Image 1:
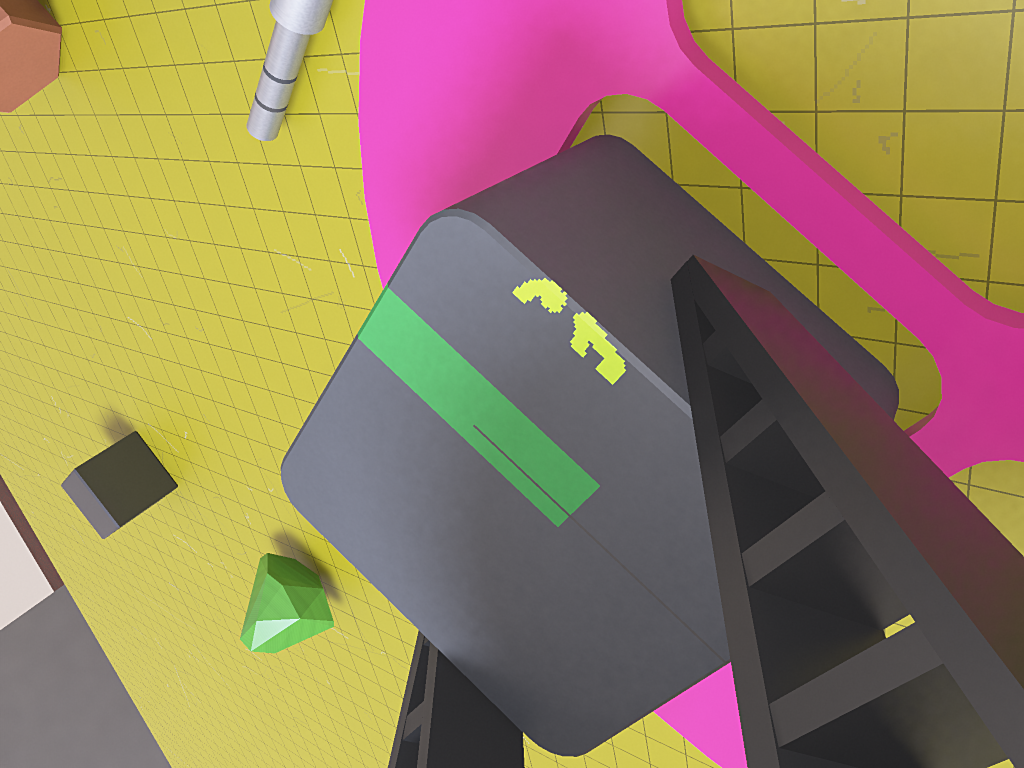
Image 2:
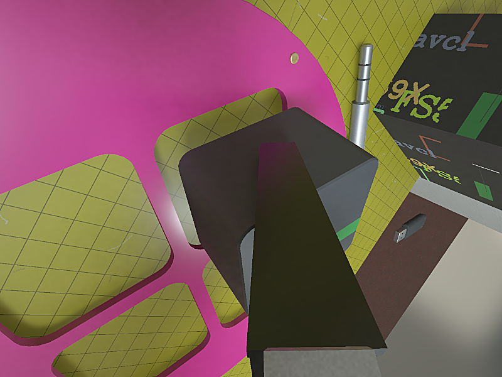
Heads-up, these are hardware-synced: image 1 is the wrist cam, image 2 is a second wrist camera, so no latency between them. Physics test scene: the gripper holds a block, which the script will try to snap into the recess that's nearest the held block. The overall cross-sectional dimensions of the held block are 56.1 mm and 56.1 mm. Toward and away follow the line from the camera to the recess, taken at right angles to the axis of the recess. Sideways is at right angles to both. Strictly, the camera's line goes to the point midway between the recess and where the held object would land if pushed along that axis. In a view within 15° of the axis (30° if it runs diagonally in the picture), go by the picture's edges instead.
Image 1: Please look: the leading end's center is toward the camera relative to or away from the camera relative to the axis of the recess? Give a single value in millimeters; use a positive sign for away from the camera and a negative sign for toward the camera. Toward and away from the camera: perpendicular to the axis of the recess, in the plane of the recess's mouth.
-0.1
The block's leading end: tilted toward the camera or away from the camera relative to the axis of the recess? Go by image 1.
Away
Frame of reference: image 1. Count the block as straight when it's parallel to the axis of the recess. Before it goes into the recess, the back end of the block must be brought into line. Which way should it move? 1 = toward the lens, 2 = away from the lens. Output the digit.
2
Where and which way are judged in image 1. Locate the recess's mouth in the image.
(662, 354)
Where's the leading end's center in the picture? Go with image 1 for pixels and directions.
(635, 380)
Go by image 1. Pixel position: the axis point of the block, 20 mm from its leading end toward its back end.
(580, 441)
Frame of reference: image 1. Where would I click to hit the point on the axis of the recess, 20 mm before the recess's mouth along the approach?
(595, 421)
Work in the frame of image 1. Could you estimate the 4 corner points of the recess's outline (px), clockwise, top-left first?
(610, 63), (978, 392), (700, 571), (452, 329)
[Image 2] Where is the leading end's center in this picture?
(247, 180)
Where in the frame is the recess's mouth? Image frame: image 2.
(237, 173)
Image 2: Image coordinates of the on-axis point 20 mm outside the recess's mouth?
(263, 192)
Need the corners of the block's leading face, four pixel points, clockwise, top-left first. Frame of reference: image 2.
(176, 156), (301, 103), (293, 196), (201, 246)
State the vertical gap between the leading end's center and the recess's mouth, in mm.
8.4
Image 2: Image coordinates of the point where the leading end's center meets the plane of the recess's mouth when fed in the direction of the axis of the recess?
(237, 173)
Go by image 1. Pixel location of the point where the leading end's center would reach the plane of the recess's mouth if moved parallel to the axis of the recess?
(661, 354)
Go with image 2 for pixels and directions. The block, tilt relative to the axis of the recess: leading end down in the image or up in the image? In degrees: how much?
8° up
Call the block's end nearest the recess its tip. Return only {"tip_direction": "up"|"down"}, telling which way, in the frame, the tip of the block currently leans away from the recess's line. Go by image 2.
{"tip_direction": "up"}
